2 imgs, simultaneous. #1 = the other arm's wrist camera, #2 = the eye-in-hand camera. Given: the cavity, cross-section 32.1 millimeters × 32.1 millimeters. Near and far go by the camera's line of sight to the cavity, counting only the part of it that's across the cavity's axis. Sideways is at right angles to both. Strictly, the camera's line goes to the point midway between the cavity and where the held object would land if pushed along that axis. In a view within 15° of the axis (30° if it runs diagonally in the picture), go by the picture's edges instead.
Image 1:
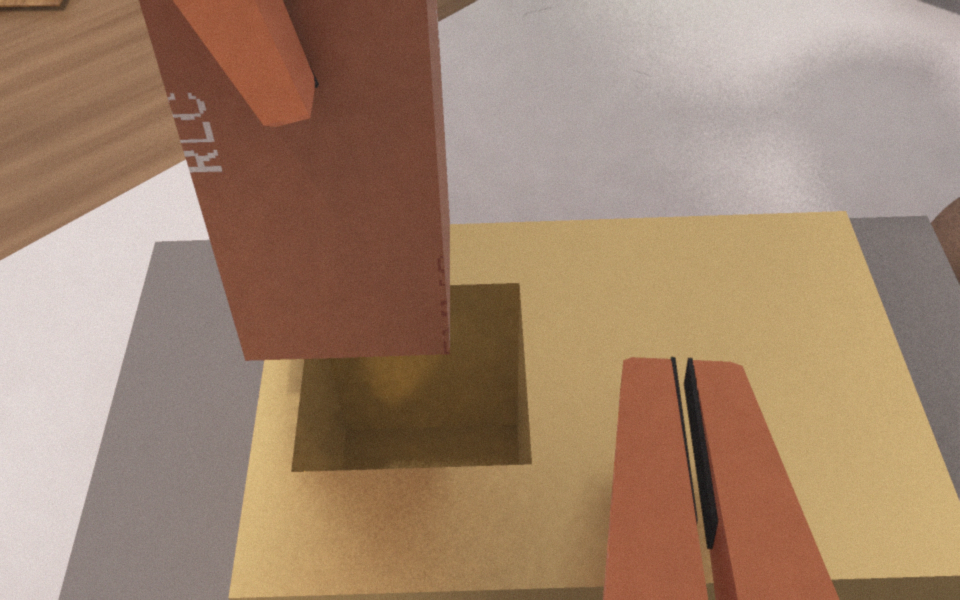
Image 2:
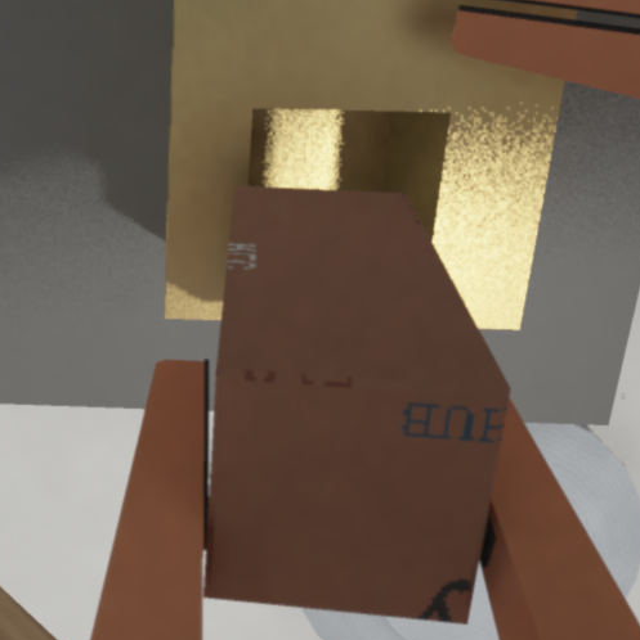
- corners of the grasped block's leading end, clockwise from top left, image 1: (277, 234), (445, 228), (444, 354), (252, 360)
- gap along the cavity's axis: 11 mm
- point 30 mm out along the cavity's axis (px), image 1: (395, 223)

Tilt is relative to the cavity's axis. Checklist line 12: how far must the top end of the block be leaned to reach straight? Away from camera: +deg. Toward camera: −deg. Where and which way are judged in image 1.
-5°

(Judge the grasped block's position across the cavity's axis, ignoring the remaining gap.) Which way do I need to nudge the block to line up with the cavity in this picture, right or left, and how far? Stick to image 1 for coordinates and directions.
Right, 6 mm

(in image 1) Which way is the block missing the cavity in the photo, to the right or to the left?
It's missing it to the left.

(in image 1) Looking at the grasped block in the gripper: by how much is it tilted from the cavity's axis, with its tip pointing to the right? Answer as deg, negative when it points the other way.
-1

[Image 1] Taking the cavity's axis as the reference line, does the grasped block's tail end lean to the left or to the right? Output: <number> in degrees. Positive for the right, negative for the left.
1
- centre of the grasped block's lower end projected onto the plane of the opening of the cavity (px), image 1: (364, 339)

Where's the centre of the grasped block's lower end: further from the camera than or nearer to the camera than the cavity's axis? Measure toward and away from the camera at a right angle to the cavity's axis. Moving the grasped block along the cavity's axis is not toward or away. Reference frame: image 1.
further

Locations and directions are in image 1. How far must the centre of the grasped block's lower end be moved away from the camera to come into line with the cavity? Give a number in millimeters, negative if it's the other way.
-7
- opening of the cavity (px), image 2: (341, 205)
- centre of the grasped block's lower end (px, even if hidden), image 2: (311, 267)
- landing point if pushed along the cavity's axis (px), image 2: (302, 245)
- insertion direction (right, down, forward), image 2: [0.05, -0.37, 0.93]
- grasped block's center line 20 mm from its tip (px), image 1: (336, 174)
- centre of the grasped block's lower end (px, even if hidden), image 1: (355, 290)
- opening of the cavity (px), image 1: (413, 370)
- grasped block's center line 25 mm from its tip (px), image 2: (320, 326)

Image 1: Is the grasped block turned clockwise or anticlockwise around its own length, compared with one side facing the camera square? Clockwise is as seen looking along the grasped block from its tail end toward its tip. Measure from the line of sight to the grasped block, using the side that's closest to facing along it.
clockwise

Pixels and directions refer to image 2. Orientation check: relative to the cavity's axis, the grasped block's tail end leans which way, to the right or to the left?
left

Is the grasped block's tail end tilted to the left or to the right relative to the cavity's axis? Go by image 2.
left
